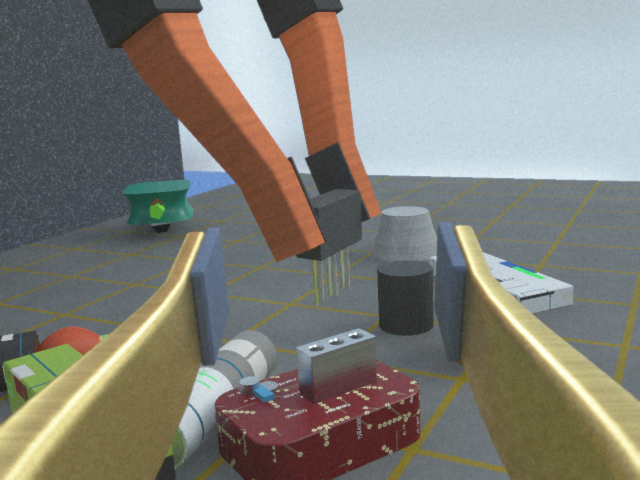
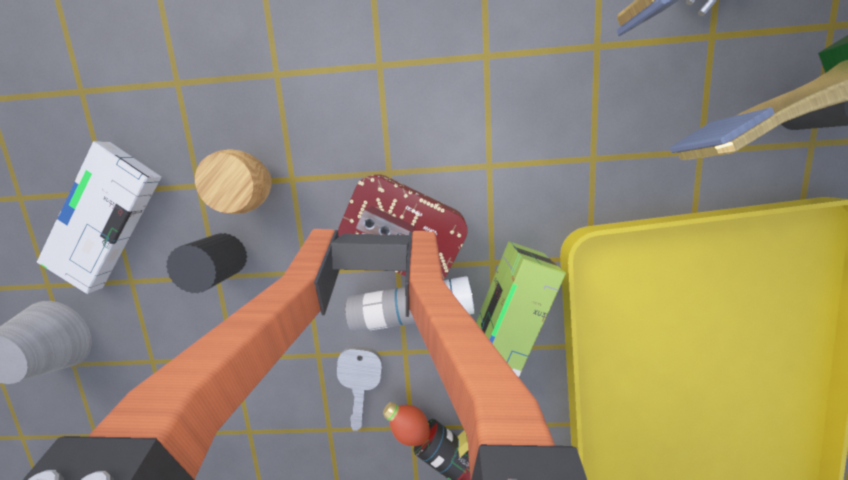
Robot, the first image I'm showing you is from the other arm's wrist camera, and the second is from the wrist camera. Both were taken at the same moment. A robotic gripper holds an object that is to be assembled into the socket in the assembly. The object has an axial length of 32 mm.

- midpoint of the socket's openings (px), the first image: (336, 341)
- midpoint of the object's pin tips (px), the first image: (332, 294)
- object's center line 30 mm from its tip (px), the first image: (328, 204)
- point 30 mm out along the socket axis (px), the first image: (331, 254)
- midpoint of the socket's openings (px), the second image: (384, 230)
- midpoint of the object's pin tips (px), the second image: (382, 237)
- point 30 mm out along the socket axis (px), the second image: (372, 246)
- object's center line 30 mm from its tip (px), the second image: (370, 255)
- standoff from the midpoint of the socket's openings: 17.2 mm
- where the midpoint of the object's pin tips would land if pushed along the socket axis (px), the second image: (388, 229)
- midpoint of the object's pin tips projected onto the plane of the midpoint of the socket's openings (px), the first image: (335, 344)
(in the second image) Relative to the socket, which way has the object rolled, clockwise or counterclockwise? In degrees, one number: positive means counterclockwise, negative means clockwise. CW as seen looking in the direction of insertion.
24
